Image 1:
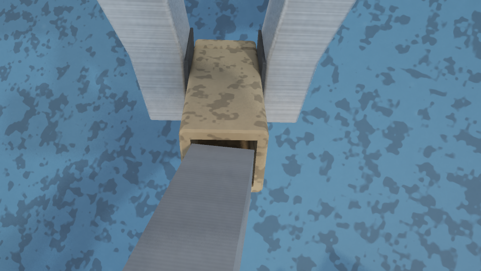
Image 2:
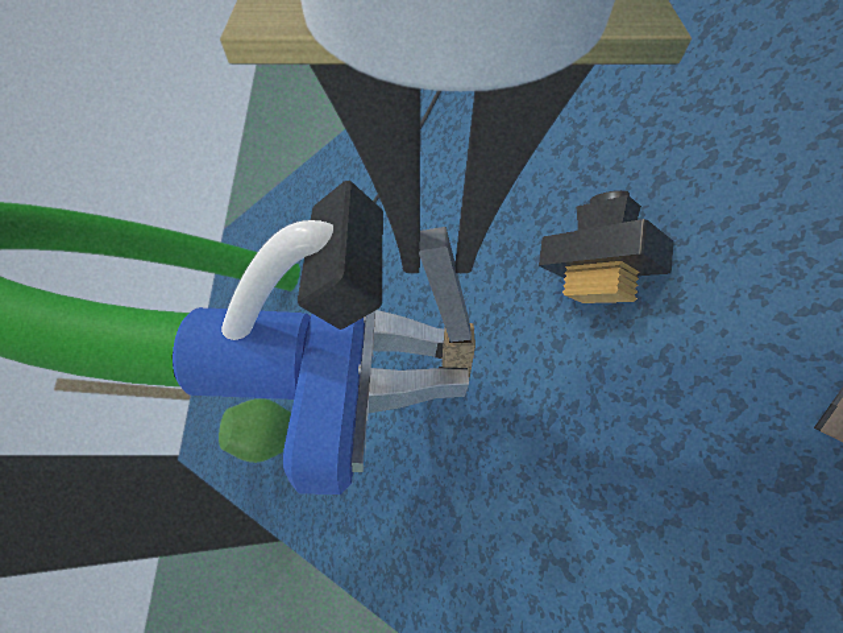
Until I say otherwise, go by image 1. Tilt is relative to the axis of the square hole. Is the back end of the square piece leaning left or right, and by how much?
Left, 9°

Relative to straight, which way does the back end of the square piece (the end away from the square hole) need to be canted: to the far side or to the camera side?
Far side

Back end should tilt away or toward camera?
away
